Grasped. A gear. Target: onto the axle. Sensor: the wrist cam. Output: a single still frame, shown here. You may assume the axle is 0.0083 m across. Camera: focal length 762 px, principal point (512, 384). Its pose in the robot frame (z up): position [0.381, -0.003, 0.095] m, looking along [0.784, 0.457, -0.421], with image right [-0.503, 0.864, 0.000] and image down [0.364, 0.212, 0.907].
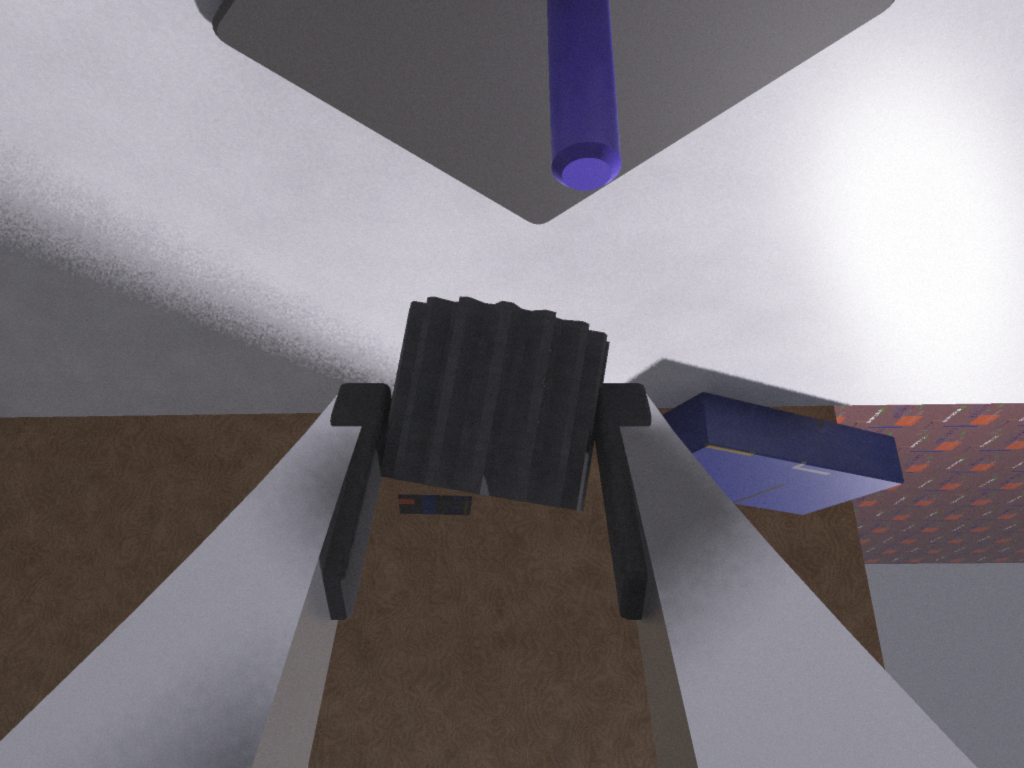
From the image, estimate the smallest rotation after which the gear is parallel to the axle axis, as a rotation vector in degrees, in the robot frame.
[0, -20, 0]
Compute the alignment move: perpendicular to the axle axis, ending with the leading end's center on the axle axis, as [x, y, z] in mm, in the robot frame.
[-19.8, -0.9, 0.0]
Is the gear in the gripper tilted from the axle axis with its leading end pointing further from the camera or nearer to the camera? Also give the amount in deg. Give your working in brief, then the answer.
If it were straight, the gear would be seen about 61° from end-on
It's seen about 78° from end-on
Its rear end leans 78 - 61 = 17° further from the camera, so its leading end points nearer to the camera
So: 17 degrees nearer
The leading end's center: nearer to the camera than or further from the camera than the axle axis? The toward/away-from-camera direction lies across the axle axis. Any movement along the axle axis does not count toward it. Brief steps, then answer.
Leading end at (509, 326), axle at (586, 174)
Gap along the axis ≈ 10.6 mm
Pushed straight on, it lands at (509, 259)
Its miss has a component of 81.4 px further from the camera
Scale that way ≈ 4.78 px/mm
Offset = 81.4 / 4.78 = 17.0 mm
So: Further
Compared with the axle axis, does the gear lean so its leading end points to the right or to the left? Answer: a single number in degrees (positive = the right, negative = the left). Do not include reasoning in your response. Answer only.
11
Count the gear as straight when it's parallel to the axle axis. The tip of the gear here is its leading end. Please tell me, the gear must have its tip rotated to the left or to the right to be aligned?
To the left.
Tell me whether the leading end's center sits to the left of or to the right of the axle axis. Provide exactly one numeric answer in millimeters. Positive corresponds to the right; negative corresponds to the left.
-10.1
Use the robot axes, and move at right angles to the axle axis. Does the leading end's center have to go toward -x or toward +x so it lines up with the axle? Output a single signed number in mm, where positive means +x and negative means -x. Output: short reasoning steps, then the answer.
Move to the right ≈ 10.1 mm, along [-0.55, 0.84, 0.00]
Move further from the camera ≈ -17.0 mm, along [0.84, 0.55, 0.00]
x: 10.1 × -0.55 + -17.0 × 0.84 = -19.8 mm
So: -19.8
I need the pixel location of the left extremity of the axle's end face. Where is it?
(562, 175)
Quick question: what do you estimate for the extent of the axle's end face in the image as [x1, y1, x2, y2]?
[562, 157, 611, 190]
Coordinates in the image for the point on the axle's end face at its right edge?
(611, 173)
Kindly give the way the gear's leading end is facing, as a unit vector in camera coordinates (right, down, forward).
[0.17, -0.98, 0.13]
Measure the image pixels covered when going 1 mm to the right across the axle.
8.5
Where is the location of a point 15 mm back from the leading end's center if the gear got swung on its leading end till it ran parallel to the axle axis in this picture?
(509, 431)
